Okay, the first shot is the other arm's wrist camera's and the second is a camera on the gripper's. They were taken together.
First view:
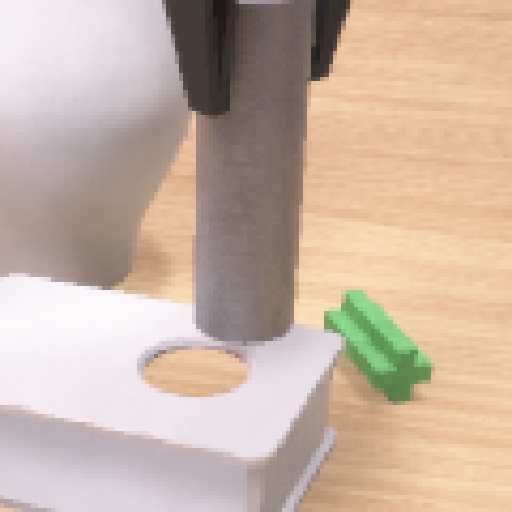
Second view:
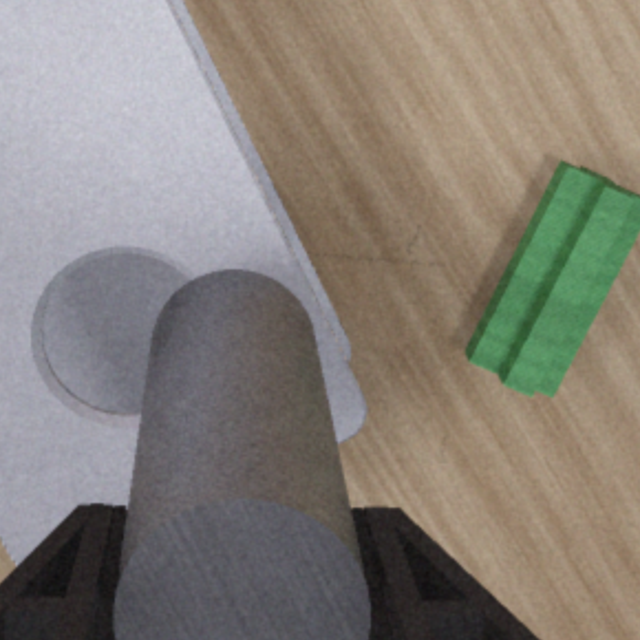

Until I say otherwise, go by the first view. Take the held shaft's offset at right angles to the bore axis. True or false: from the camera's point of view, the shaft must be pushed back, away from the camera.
False
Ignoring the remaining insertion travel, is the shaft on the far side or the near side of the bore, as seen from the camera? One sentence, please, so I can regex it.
It is on the far side.
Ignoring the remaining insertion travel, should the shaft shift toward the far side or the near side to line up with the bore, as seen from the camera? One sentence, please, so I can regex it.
It should shift toward the near side.
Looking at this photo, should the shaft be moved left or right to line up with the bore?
It should be moved left.
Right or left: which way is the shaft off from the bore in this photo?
It's off to the right.
